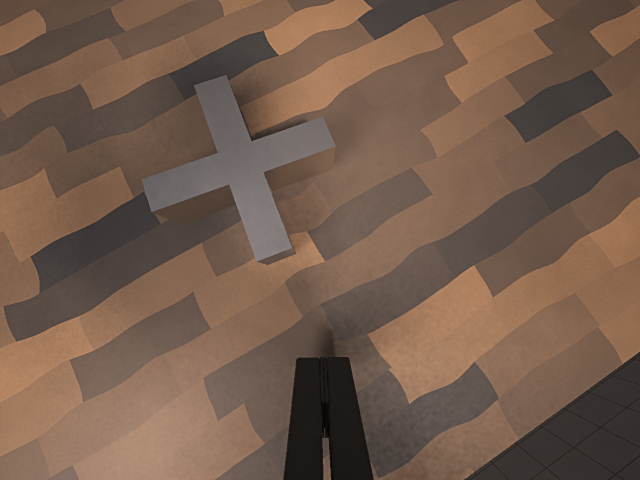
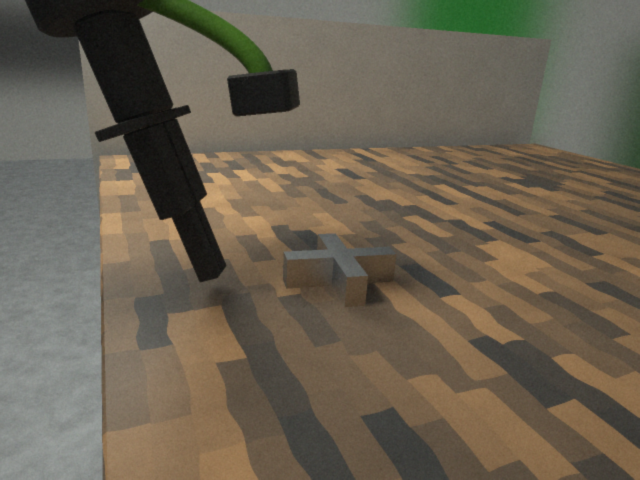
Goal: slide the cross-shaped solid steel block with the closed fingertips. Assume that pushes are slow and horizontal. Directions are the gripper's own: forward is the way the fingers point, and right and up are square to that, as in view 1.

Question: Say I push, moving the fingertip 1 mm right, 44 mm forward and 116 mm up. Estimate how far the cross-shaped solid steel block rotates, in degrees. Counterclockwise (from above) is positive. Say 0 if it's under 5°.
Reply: 38

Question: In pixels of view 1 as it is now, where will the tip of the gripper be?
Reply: [323, 100]

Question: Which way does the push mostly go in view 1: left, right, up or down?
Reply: up

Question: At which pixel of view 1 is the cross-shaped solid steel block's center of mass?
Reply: [247, 173]
